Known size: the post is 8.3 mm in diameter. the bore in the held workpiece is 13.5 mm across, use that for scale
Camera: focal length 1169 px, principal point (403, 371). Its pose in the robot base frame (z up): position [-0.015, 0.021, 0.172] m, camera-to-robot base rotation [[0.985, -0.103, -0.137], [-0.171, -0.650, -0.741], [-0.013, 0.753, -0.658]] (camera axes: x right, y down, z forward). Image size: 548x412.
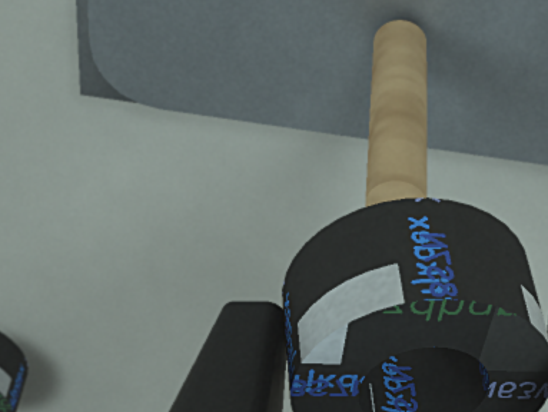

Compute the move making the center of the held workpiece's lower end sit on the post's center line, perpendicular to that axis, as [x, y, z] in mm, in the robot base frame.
[-3.9, -12.9, 0.0]
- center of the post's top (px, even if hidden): (395, 214)
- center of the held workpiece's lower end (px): (406, 289)
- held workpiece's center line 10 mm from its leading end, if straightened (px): (405, 357)
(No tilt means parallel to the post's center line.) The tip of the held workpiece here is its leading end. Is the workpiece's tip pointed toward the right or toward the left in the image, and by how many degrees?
Toward the left, 8°
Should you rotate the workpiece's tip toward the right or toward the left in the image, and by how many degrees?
Toward the right, 8°
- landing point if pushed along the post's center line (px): (408, 133)
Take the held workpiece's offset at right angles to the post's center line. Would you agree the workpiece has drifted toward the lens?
Yes
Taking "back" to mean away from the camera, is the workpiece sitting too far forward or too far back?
too far forward
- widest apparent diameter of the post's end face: 33 px
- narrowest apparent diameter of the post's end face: 25 px
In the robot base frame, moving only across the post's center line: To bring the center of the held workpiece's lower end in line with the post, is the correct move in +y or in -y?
-y
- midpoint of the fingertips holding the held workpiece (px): (416, 324)
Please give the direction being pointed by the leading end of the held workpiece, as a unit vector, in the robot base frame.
[-0.13, 0.06, -0.99]
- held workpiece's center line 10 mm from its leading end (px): (418, 359)
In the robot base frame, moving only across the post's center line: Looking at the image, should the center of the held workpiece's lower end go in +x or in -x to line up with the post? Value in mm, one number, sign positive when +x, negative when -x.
-4
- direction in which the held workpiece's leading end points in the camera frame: [-0.13, -0.77, 0.63]
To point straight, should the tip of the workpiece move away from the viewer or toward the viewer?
away
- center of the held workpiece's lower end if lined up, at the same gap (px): (391, 369)
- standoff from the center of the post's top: 27 mm
